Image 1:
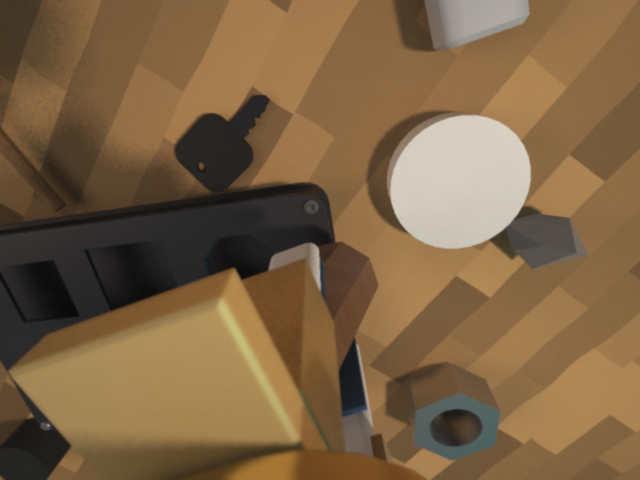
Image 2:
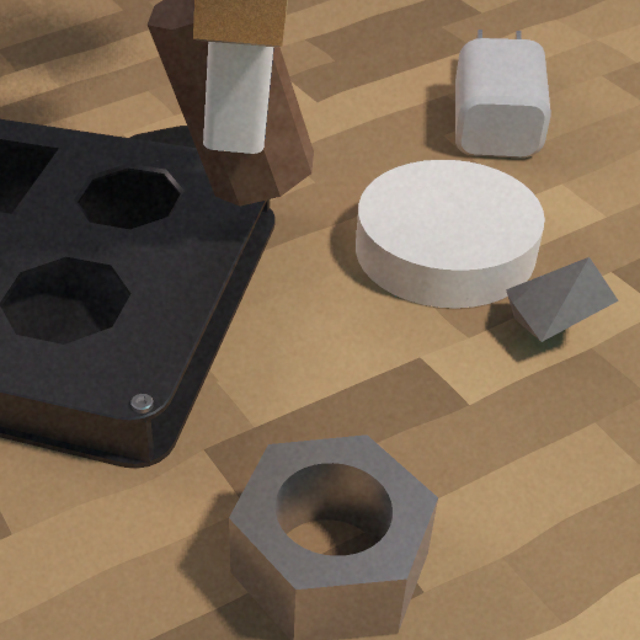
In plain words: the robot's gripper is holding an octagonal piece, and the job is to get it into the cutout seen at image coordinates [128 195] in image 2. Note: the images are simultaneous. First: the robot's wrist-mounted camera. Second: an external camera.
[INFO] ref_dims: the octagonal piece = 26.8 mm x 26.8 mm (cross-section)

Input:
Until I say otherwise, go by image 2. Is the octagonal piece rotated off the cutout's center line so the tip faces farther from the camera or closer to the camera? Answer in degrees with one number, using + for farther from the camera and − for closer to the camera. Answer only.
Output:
-7

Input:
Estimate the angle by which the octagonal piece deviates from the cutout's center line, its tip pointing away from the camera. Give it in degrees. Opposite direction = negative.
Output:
-7

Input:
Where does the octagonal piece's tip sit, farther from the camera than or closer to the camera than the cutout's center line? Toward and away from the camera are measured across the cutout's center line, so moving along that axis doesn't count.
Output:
Closer

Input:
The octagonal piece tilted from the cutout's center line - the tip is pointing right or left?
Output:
Right

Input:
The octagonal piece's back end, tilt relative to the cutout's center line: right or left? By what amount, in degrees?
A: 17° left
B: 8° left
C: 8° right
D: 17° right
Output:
A

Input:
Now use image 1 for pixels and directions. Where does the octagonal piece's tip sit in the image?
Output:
(339, 276)

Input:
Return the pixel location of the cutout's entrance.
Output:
(241, 268)

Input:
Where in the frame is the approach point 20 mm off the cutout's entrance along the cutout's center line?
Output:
(228, 294)

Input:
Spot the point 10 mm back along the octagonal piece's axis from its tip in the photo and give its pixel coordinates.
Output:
(330, 291)

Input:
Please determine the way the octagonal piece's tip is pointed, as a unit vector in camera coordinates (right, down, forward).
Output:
[0.37, -0.41, 0.84]

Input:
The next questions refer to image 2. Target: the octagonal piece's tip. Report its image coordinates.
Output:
(264, 174)

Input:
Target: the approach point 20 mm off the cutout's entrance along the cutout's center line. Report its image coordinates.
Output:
(122, 136)

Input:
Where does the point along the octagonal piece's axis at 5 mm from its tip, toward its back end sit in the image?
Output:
(259, 158)

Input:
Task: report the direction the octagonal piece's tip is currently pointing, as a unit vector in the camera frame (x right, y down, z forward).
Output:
[0.36, 0.73, 0.58]

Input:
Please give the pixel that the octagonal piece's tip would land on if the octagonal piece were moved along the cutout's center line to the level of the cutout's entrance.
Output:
(264, 219)

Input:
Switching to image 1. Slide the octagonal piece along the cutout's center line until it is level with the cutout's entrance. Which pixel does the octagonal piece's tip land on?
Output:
(340, 258)

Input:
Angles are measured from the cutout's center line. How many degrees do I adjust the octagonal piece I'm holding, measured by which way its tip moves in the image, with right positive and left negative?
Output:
-16°
